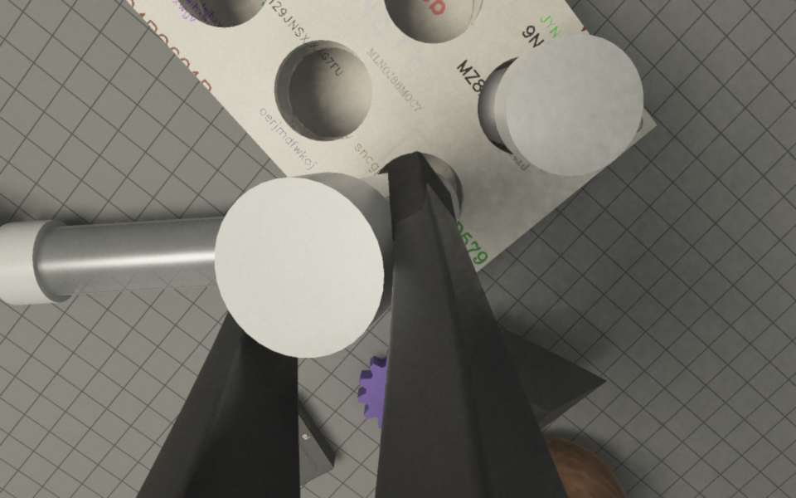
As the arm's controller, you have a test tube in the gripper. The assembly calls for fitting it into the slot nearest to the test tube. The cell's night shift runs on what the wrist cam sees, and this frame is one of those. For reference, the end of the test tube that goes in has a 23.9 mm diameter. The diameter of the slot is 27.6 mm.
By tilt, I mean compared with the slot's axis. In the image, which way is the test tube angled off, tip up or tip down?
Tip down
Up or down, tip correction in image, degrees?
Up 3°
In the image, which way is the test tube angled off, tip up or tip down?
Tip down
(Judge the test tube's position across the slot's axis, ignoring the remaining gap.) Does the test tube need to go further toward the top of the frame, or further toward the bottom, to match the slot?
Further toward the top
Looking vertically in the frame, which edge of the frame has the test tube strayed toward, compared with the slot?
The bottom edge
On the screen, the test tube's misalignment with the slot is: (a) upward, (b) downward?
(b) downward
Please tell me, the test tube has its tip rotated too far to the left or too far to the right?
Too far to the right.
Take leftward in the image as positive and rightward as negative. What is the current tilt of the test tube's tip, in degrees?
-16°
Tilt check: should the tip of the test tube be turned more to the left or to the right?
left
